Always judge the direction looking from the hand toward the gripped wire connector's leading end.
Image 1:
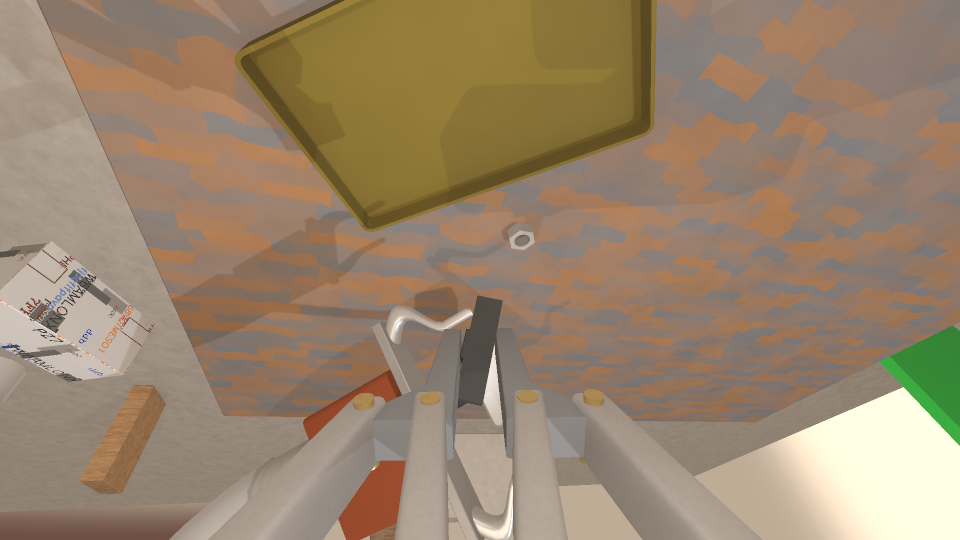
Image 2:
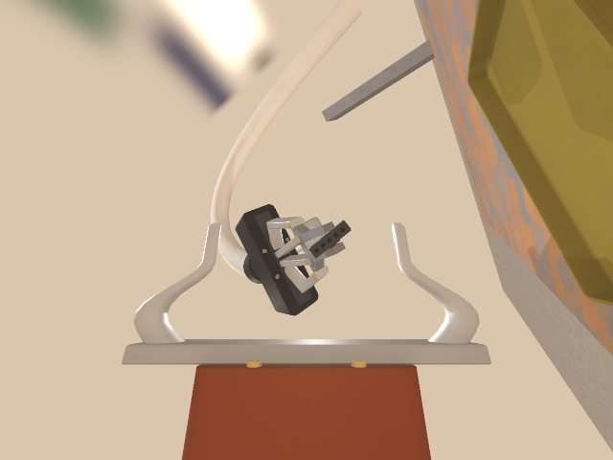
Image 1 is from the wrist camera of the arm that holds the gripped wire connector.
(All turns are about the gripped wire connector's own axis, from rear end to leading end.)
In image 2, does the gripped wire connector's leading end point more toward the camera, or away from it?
toward
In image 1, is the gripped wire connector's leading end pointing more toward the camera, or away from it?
away
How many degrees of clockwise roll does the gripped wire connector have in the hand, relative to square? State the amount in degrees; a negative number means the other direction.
12.8
